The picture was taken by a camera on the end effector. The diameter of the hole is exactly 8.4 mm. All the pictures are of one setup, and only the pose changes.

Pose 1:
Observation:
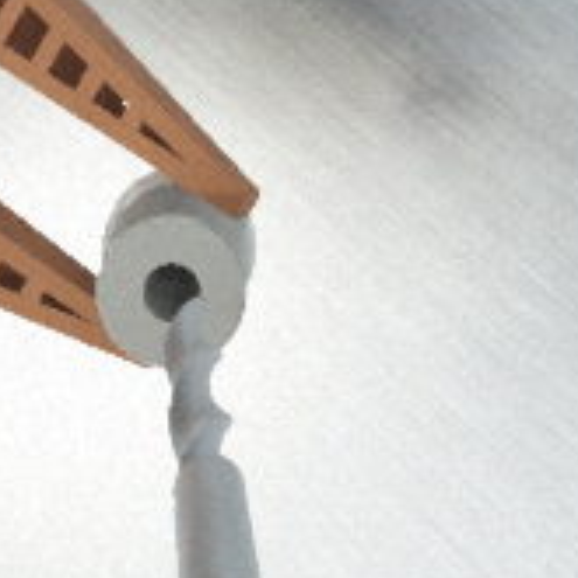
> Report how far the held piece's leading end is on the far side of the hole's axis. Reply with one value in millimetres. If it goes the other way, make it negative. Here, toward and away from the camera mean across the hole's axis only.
+1.8

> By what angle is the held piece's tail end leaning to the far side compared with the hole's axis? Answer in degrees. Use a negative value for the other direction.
+3

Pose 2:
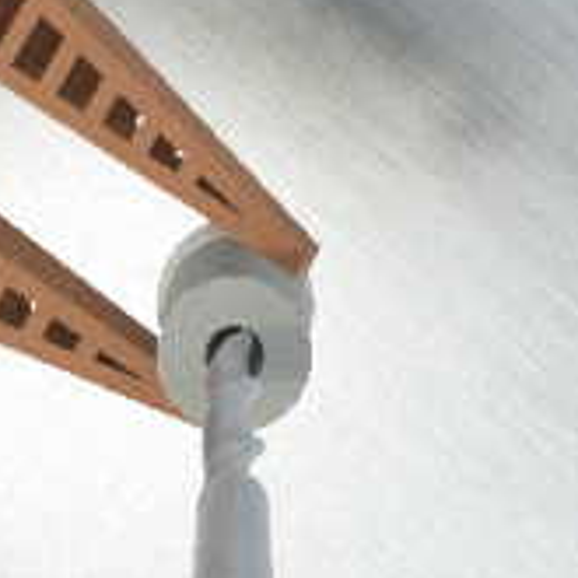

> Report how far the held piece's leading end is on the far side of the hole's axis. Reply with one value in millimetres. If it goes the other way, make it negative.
0.0

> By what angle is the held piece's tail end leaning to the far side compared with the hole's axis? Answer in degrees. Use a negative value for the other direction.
0

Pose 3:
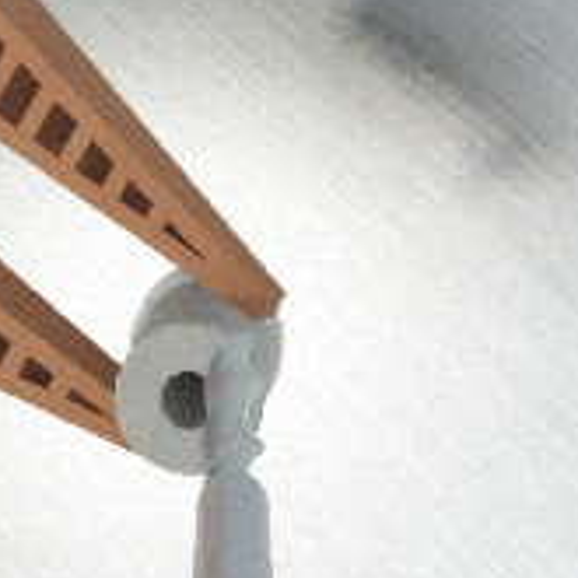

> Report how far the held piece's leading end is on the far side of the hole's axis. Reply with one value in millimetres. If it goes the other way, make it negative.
-10.2

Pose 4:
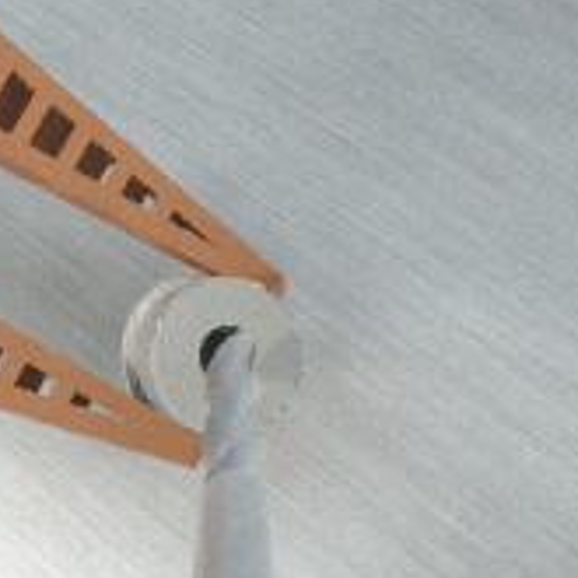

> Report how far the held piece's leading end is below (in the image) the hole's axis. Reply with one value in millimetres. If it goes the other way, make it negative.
0.0

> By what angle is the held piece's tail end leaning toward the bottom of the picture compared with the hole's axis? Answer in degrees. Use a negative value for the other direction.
+17

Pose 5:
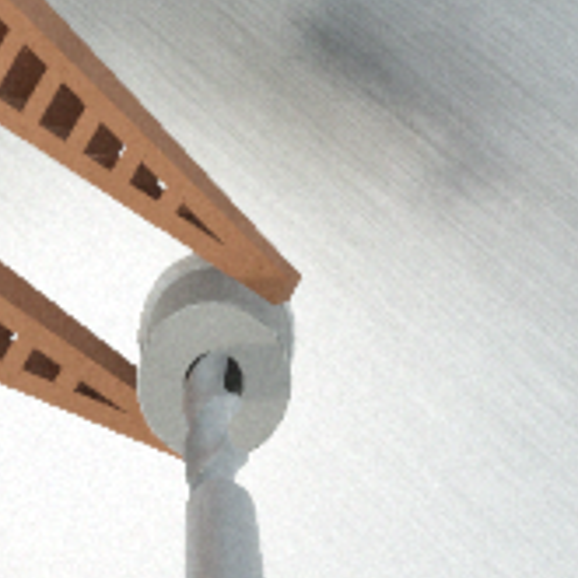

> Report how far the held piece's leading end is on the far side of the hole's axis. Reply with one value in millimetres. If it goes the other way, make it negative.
-1.1

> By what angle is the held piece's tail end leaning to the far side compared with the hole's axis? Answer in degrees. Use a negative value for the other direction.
+1
